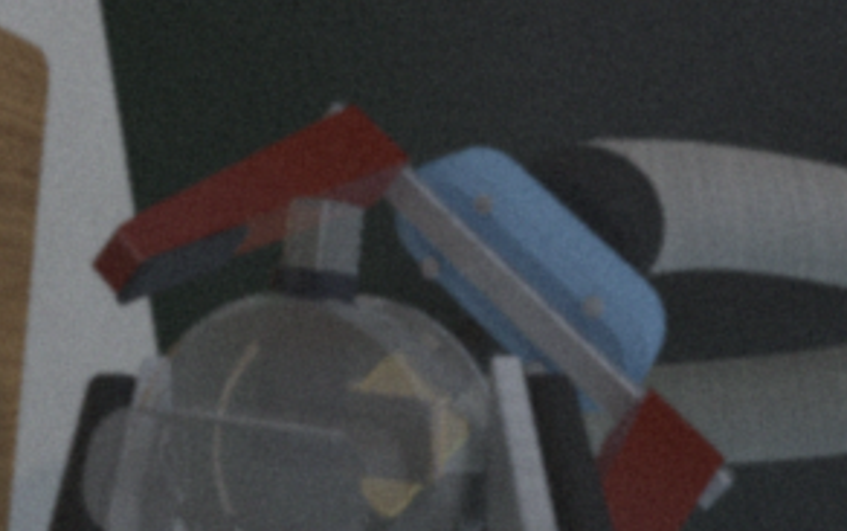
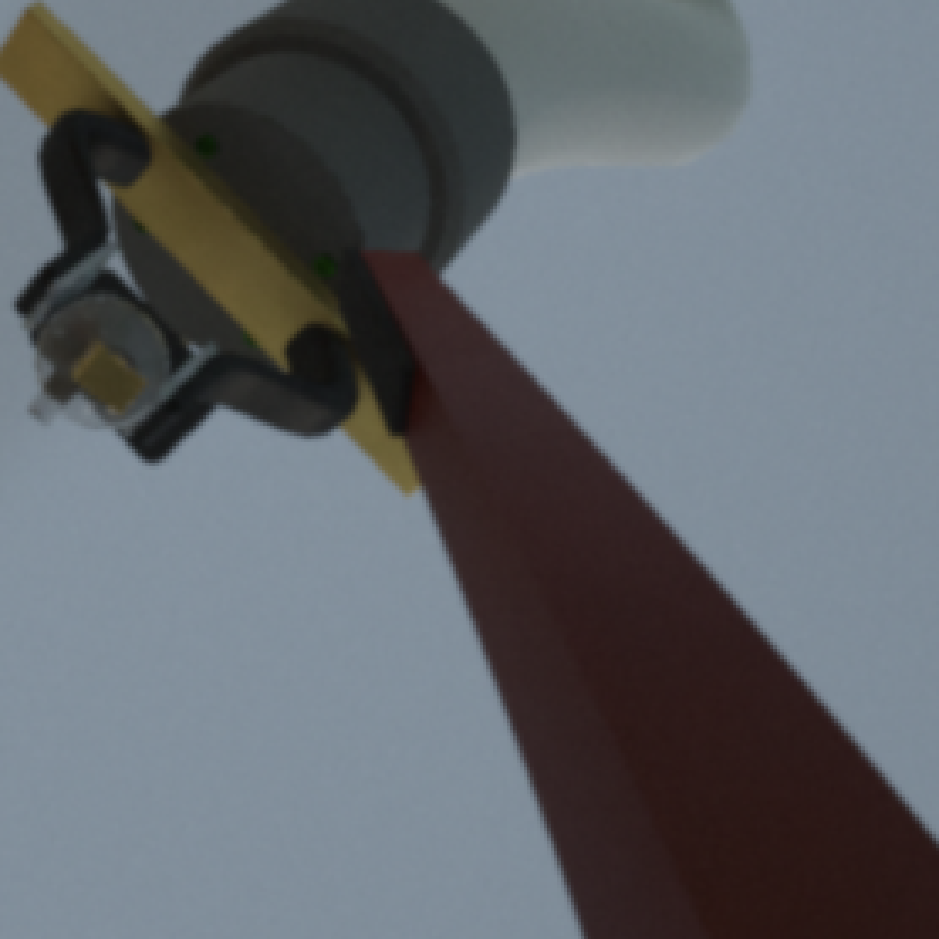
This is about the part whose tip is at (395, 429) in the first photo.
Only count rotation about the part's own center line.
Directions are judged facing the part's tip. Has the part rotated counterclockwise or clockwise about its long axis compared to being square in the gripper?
Counterclockwise

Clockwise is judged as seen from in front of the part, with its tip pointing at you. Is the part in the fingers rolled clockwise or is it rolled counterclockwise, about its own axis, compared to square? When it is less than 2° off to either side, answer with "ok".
Counterclockwise
